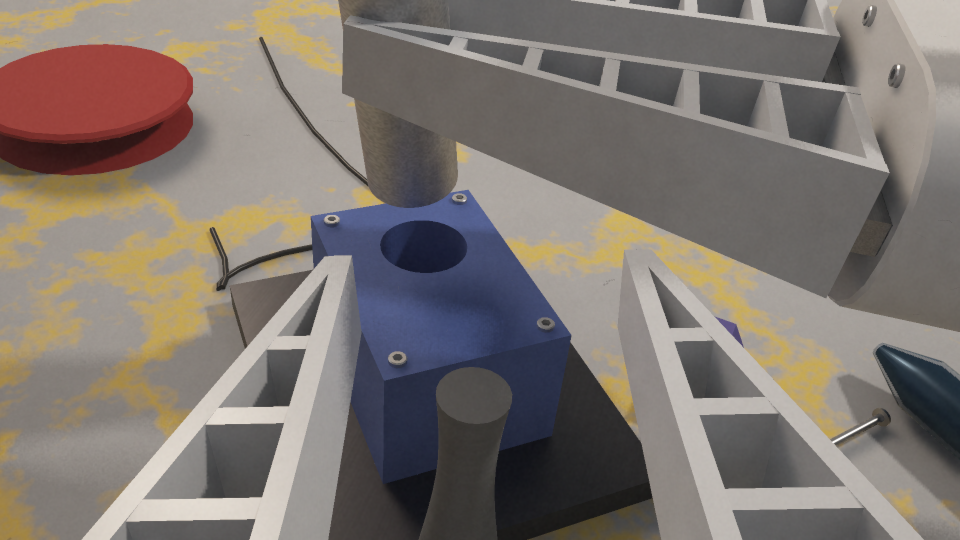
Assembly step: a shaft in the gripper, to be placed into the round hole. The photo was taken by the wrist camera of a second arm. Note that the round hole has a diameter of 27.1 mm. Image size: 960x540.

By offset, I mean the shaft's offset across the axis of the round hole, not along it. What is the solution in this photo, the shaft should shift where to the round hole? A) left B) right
B

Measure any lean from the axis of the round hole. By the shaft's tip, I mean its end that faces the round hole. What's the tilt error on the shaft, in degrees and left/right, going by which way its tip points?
6° right

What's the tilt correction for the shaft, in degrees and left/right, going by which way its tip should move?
6° left

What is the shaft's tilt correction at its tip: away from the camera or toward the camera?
The tip needs 9° toward the camera.
